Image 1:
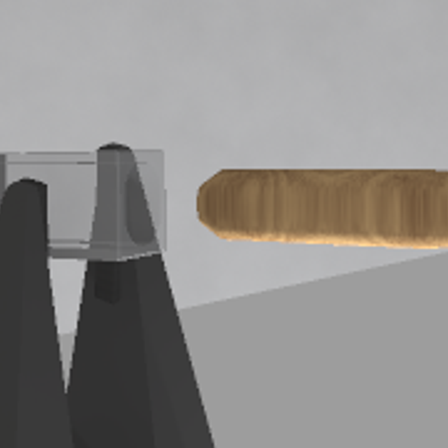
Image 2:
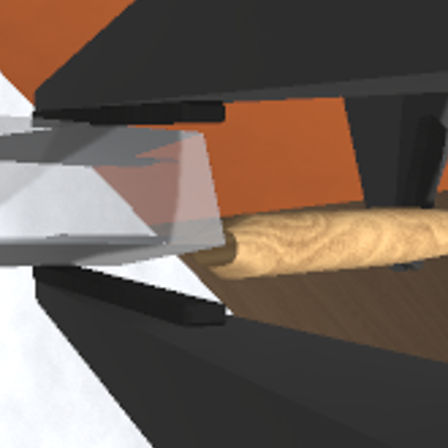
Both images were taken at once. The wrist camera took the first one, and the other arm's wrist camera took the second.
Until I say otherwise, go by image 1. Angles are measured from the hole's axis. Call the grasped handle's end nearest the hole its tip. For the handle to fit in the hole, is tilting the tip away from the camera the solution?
No

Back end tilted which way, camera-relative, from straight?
Toward the camera.

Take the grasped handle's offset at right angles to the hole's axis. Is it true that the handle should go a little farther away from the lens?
No

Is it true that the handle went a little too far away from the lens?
Yes

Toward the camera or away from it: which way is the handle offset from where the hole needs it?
Away
